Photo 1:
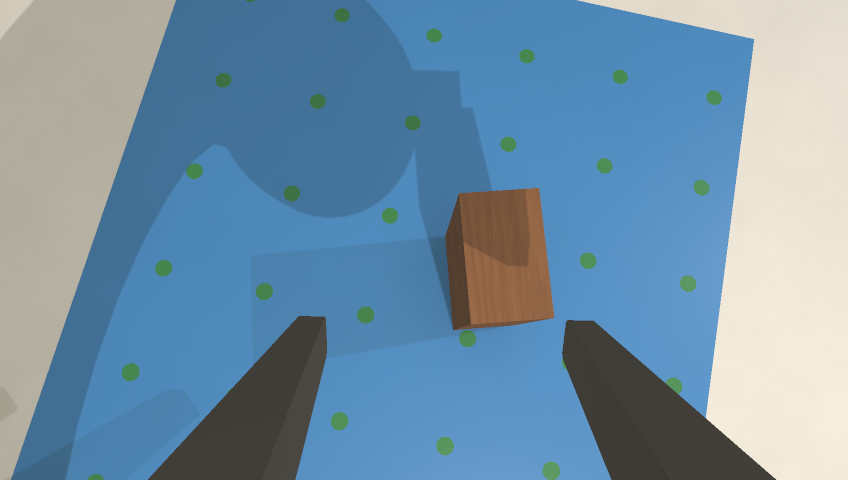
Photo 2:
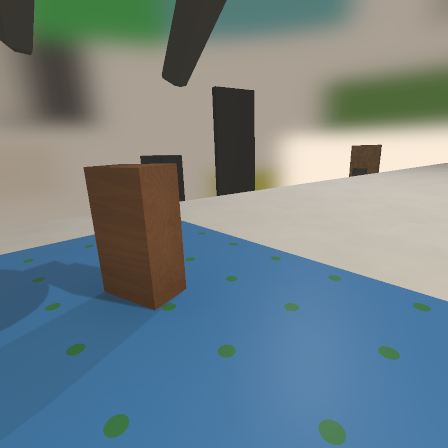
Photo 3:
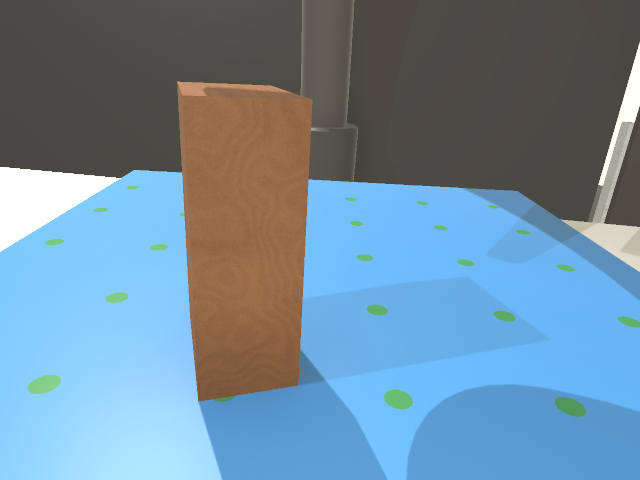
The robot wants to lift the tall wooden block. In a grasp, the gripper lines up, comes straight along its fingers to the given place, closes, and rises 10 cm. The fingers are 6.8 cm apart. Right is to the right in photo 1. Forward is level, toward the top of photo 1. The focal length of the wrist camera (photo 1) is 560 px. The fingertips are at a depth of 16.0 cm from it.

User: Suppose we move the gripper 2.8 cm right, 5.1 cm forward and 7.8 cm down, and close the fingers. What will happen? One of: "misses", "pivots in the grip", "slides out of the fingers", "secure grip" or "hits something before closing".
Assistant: secure grip
